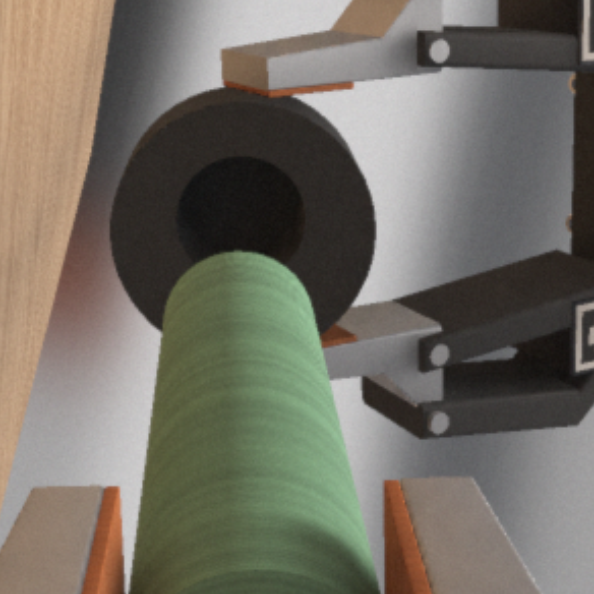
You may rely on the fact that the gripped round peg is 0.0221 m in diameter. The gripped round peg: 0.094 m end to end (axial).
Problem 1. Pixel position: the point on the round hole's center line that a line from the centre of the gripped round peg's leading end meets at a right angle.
(244, 304)

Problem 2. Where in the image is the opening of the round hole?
(240, 219)

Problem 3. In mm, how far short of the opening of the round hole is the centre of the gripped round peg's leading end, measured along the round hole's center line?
Hard to tell from nearly end-on: roughly 41 to 66 mm. A side view would settle it.

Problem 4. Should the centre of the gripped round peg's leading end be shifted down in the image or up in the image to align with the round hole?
up

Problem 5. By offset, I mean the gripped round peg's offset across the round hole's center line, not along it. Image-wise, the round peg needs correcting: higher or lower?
Higher

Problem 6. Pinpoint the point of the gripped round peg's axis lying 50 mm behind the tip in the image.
(246, 465)

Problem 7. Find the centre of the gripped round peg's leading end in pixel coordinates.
(238, 319)

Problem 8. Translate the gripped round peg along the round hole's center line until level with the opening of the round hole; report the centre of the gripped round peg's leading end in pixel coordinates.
(236, 231)

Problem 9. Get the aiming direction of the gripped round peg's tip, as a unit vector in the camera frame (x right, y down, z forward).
[0.01, -0.20, 0.98]

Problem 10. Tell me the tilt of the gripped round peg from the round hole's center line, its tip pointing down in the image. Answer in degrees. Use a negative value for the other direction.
0

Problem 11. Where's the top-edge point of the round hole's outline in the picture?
(241, 156)

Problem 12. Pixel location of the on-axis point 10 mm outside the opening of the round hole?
(241, 233)

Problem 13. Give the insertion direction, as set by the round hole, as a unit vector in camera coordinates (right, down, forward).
[0.02, -0.20, 0.98]

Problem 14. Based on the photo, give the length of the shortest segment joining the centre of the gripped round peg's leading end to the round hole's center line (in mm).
2.5 mm

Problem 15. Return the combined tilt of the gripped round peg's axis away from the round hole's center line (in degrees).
1 degree
